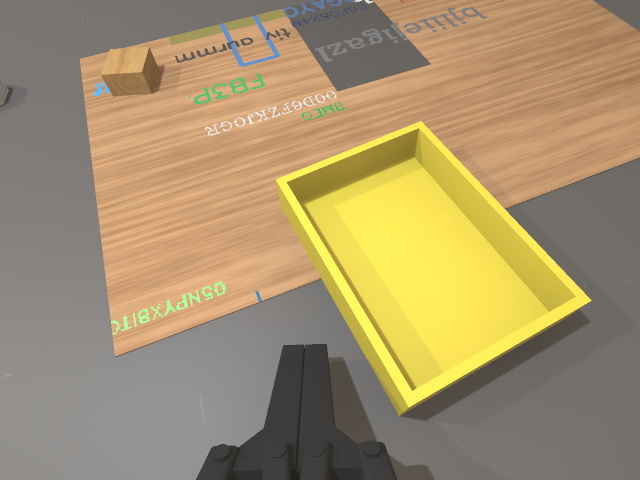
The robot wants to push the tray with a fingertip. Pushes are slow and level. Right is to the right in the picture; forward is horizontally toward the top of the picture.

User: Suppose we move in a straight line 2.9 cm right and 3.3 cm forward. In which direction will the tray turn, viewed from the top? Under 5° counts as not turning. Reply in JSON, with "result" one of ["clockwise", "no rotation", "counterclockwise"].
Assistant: {"result": "no rotation"}

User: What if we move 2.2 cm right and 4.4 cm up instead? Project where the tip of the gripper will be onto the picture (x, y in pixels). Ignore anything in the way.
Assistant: [370, 323]
